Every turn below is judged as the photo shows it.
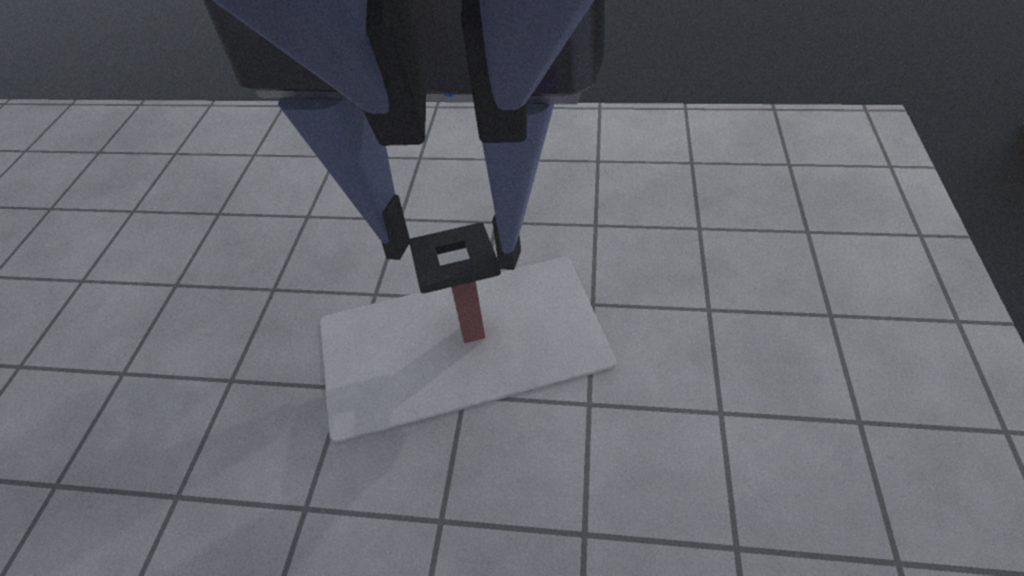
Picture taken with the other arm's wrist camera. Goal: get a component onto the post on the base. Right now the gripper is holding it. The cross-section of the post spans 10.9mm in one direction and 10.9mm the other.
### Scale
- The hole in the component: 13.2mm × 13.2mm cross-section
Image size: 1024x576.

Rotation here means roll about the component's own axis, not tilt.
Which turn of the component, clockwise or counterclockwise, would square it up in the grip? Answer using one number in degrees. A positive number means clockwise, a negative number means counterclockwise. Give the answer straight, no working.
28

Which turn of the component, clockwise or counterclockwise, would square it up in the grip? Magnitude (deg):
28 degrees clockwise
